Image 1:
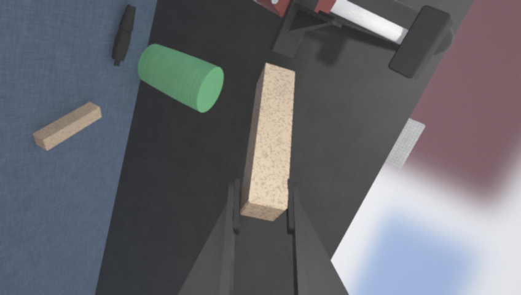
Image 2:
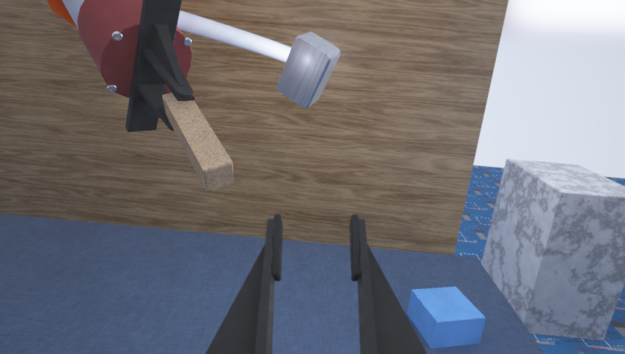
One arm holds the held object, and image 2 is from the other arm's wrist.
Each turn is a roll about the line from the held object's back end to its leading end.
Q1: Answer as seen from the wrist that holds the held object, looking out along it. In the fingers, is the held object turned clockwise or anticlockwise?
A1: clockwise
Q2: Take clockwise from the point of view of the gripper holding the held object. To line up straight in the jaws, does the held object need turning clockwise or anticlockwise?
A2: anticlockwise
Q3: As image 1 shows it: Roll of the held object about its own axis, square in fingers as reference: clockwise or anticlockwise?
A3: clockwise
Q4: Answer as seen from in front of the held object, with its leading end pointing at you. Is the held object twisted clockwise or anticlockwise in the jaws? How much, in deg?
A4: anticlockwise, 17.8°
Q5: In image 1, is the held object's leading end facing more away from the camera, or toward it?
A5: away
